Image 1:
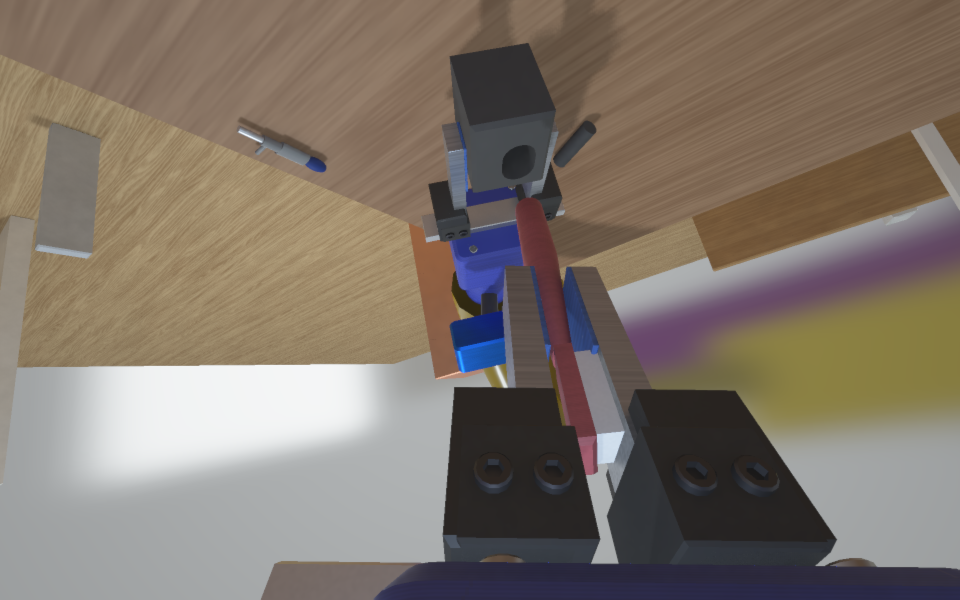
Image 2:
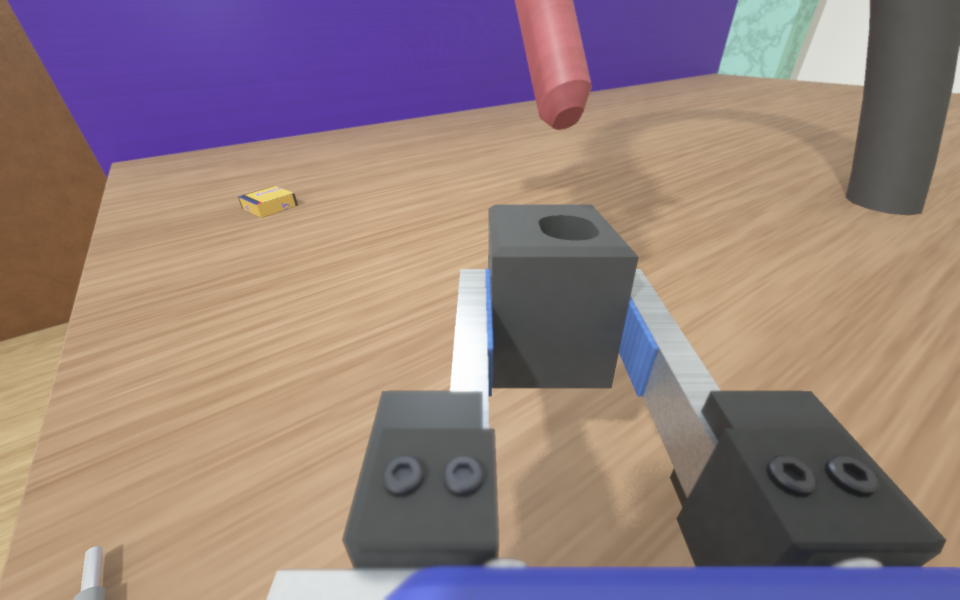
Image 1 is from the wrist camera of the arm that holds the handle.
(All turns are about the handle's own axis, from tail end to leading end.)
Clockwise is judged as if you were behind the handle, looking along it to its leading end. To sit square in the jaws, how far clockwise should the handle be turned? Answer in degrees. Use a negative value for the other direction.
11

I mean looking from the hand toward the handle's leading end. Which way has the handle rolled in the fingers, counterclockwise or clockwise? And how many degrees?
Counterclockwise, 11°

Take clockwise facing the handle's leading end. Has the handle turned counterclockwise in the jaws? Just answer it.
No

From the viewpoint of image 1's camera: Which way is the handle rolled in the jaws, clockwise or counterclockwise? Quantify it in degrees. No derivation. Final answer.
Counterclockwise, 11°
